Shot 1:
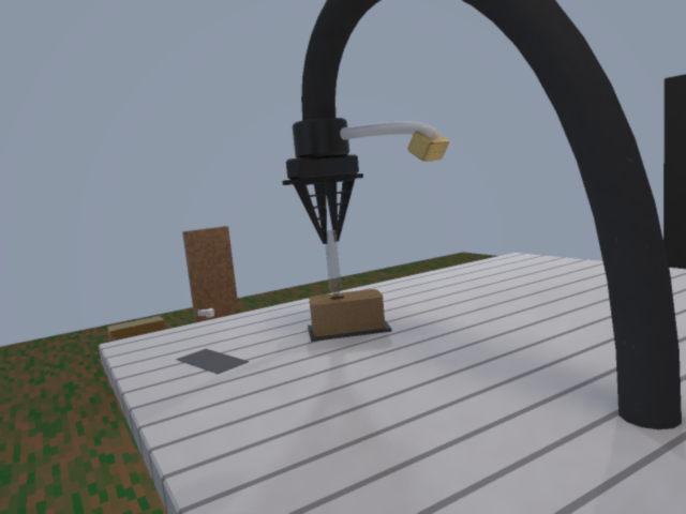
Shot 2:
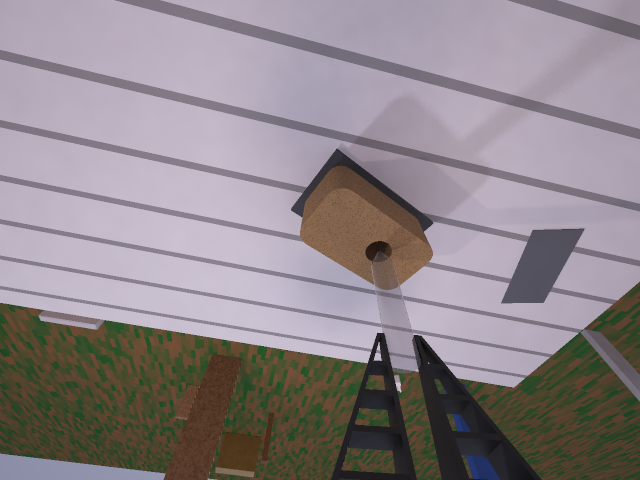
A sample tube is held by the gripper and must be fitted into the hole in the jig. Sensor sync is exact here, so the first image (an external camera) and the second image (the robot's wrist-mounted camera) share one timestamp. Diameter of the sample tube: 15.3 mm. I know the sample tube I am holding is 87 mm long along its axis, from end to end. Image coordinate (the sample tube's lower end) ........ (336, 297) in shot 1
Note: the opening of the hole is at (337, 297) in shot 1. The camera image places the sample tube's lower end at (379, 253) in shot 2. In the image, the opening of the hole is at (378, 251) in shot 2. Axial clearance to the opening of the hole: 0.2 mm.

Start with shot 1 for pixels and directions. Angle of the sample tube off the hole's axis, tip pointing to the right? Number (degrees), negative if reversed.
0
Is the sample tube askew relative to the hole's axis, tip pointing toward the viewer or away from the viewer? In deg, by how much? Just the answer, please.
0°
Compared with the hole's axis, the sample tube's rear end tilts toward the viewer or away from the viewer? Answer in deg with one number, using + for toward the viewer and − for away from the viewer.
0
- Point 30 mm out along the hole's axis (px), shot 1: (335, 274)
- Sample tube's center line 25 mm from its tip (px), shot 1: (334, 278)
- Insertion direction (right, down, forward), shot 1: [0.09, 0.98, 0.15]
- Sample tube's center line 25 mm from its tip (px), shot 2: (384, 276)
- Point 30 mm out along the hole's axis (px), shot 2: (384, 280)
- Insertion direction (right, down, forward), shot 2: [0.04, -0.57, 0.82]
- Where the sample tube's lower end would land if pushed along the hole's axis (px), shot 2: (379, 253)
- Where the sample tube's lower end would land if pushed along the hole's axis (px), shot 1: (336, 297)
